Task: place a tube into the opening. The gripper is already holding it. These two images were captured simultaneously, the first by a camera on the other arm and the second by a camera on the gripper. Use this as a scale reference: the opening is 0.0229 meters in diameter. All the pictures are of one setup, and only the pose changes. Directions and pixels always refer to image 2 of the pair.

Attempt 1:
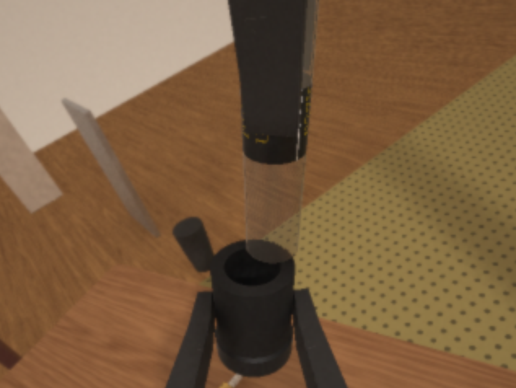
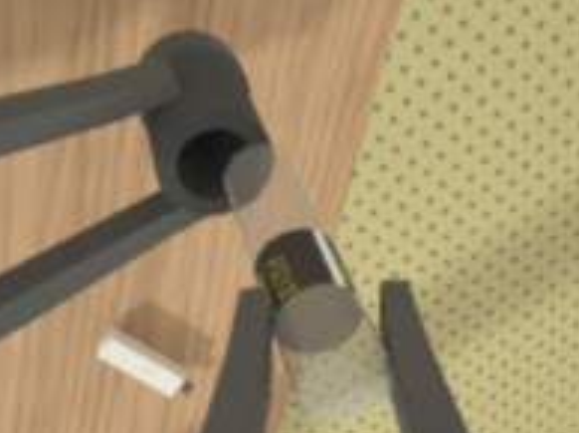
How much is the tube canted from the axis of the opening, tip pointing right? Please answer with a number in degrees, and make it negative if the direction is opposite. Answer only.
0
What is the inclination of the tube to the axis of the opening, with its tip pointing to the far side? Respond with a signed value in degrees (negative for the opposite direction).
0
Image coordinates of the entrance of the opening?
(215, 165)

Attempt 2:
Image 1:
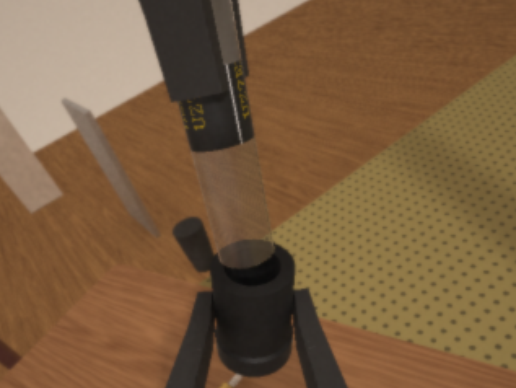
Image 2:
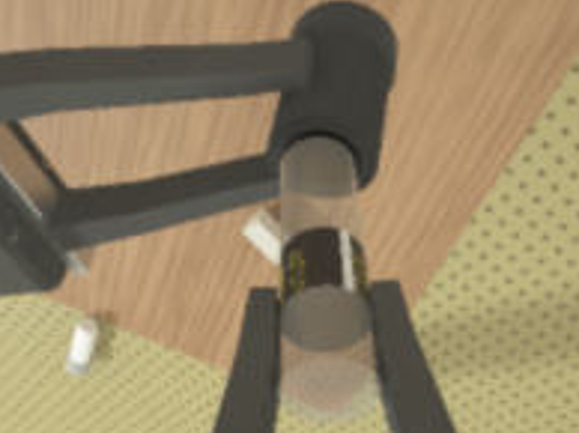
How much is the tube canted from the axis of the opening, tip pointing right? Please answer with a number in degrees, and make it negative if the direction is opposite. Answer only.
-8
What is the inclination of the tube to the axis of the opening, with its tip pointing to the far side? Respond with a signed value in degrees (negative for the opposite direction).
14
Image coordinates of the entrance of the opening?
(322, 159)

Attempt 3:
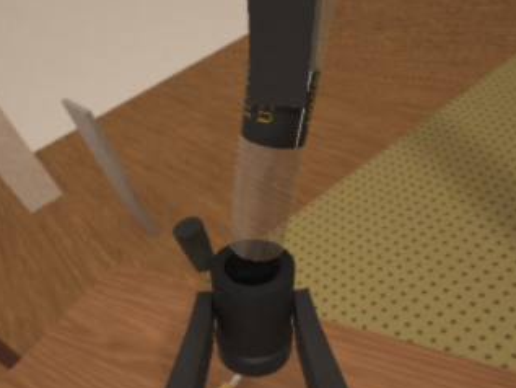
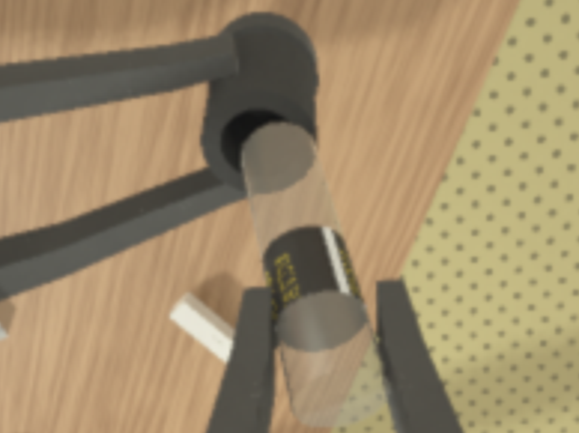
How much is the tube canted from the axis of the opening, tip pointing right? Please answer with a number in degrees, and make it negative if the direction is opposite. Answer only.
-10
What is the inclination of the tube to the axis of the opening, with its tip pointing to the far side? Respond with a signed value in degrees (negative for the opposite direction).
-6
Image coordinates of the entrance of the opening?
(259, 144)
